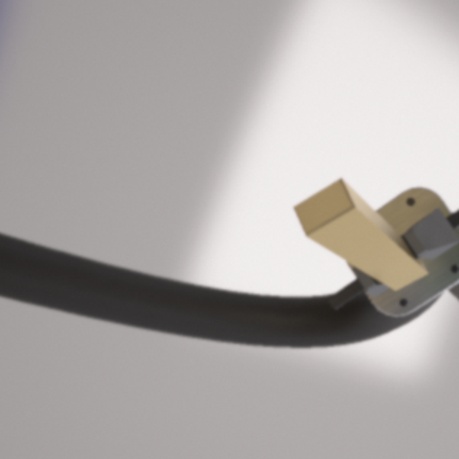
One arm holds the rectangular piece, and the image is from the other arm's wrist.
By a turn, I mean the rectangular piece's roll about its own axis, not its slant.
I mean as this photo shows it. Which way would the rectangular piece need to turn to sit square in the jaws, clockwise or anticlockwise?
Anticlockwise
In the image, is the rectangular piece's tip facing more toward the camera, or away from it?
Toward
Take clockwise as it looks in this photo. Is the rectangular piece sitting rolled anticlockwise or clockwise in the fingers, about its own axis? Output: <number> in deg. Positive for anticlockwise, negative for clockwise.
-5
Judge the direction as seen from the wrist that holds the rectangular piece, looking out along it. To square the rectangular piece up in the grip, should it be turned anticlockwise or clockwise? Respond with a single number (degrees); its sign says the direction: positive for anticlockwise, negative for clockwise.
-5
